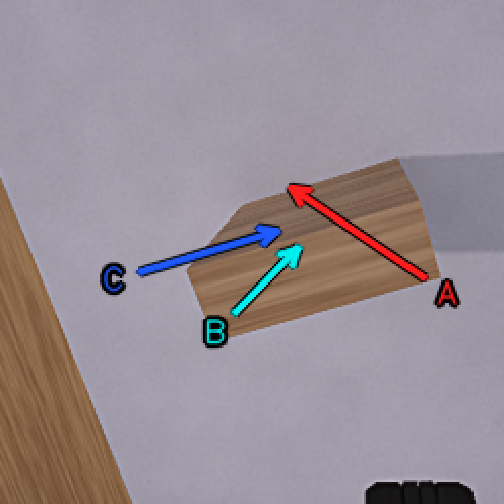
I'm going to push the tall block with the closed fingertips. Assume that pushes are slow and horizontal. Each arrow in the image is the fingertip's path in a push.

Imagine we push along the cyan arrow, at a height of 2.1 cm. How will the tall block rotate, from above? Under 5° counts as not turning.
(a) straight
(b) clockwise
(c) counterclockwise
b
